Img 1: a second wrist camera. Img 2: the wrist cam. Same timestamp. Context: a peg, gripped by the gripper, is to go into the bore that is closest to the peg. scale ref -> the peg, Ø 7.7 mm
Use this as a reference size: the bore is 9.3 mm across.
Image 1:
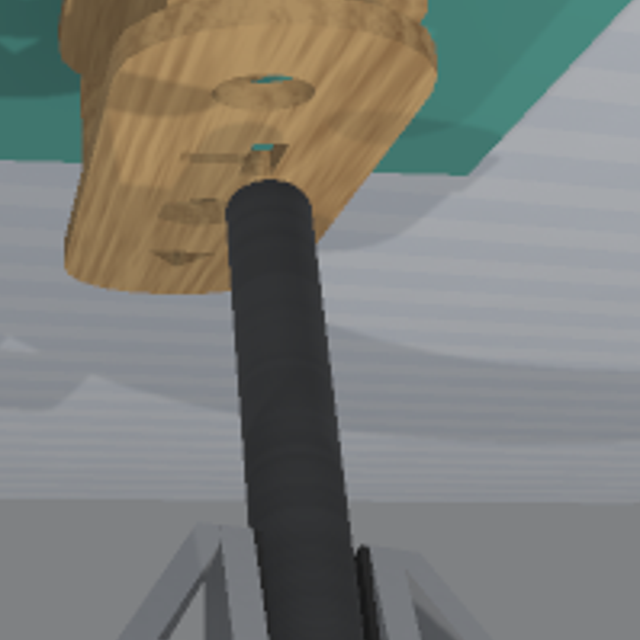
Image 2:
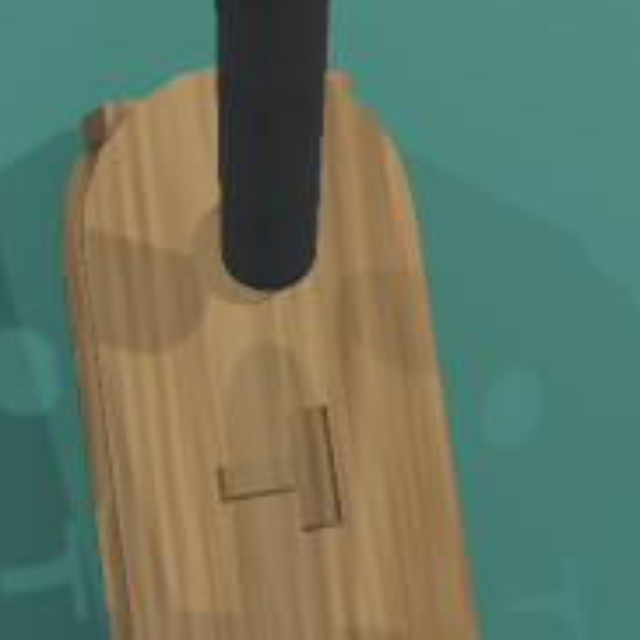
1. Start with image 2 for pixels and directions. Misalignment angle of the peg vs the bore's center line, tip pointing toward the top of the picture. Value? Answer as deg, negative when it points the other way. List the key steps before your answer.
Tip at (268, 249)
30 mm back along its center line: (272, 19)
If it were straight, that would be at (348, 254)
The difference has a component of 237.4 px toward the top of the picture
At about 15.0 px/mm, that's 237.4 / 15.0 = 15.8 mm
Its back end leans asin(15.8 / 30) = 32° that way, so its tip points toward the bottom of the picture
=> -32

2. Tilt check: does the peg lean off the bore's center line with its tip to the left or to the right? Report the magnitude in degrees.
right, 8°
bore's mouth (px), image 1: (263, 93)
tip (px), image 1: (268, 213)
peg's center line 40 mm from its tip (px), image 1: (303, 563)
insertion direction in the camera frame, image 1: [-0.05, -0.99, 0.12]
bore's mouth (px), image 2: (245, 250)
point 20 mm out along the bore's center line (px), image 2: (288, 253)
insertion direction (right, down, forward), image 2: [-0.20, 0.14, 0.97]
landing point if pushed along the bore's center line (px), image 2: (245, 248)
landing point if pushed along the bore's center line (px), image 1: (264, 92)
